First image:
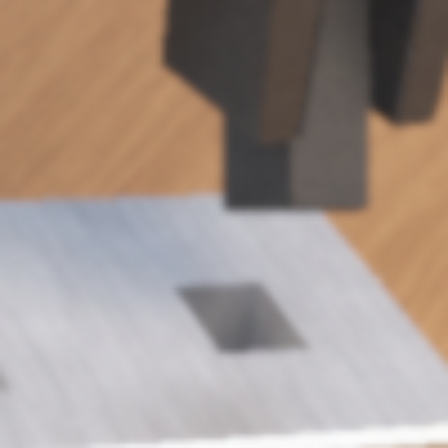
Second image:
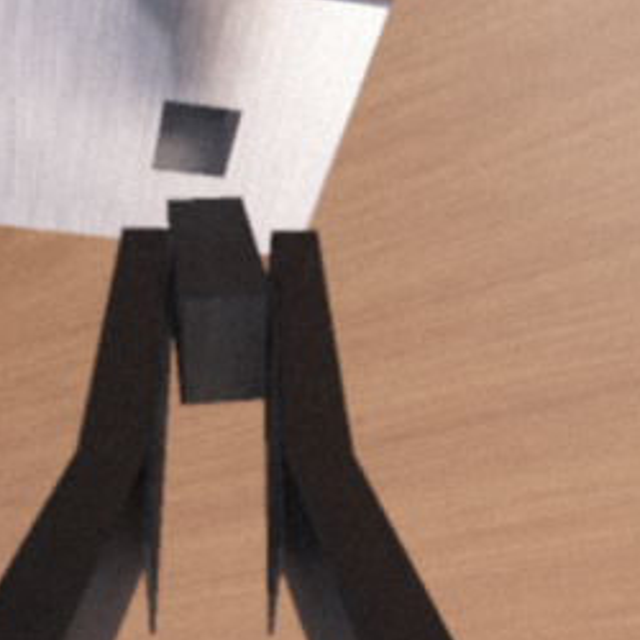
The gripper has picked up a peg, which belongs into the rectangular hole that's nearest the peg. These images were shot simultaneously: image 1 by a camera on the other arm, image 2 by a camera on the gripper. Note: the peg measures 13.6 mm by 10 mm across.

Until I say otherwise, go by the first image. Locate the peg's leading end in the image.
(295, 212)
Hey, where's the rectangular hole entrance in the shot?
(241, 317)
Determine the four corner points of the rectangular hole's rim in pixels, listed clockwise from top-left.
(172, 286), (261, 282), (311, 349), (219, 354)
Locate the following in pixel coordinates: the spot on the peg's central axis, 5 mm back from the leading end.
(294, 165)
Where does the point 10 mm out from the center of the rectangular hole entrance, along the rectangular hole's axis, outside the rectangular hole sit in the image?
(256, 238)
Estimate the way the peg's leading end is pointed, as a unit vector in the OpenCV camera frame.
[0.01, 1.00, -0.02]
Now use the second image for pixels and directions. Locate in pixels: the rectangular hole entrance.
(195, 140)
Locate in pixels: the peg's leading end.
(204, 243)
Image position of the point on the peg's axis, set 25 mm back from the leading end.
(223, 338)
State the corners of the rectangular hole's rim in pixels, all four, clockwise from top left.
(163, 99), (243, 109), (225, 178), (150, 169)
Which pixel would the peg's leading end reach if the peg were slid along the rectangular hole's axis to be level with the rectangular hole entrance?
(207, 158)
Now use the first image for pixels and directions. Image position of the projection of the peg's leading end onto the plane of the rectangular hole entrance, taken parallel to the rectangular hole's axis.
(270, 332)
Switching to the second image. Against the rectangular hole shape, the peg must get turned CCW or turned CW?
CW
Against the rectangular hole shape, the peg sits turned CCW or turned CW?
CCW
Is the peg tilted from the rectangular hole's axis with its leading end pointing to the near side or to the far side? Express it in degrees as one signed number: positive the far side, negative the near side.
29
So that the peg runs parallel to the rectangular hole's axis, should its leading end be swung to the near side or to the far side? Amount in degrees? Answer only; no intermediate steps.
near side, 29°
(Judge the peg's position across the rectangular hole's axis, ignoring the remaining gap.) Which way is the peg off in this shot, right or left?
It's off to the right.
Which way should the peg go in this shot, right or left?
It should go left.
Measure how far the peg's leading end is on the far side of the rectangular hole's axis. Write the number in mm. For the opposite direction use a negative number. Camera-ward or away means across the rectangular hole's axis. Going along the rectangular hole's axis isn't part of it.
3.7
